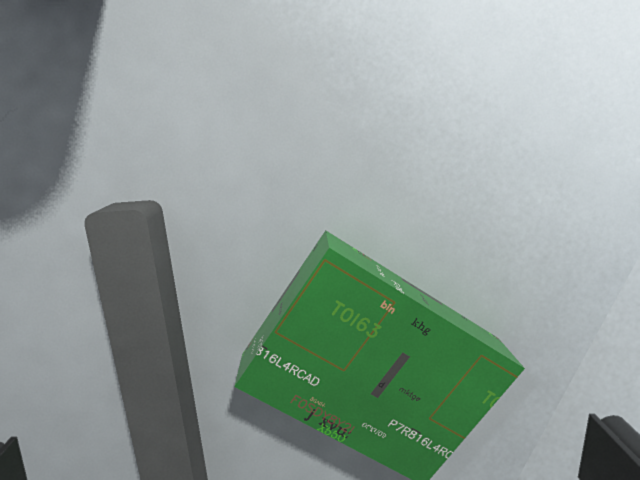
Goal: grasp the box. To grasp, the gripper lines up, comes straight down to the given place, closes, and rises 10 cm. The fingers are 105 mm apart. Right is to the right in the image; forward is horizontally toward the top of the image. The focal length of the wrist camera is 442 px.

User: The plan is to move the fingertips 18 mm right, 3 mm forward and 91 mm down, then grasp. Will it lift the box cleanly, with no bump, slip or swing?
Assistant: No

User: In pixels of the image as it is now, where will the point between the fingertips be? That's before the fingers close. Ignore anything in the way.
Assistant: (351, 273)

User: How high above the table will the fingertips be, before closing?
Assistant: 35 mm
